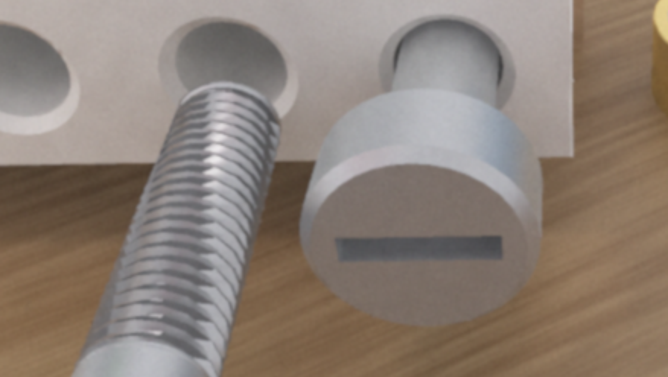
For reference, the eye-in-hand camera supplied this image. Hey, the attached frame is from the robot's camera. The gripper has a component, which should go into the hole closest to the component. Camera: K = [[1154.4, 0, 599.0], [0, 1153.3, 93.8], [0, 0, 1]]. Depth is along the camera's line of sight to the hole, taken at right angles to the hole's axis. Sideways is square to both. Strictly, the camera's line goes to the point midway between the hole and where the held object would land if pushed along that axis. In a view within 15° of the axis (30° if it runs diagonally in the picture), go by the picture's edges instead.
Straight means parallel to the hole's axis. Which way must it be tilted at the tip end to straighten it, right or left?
right
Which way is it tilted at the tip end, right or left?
left
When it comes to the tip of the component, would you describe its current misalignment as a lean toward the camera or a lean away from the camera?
Away
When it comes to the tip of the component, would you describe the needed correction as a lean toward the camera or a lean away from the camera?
Toward
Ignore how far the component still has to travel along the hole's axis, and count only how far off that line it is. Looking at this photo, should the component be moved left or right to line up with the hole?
It should be moved left.
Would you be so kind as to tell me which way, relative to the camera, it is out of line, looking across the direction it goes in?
Away from the camera
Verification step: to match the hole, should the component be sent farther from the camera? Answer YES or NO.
NO
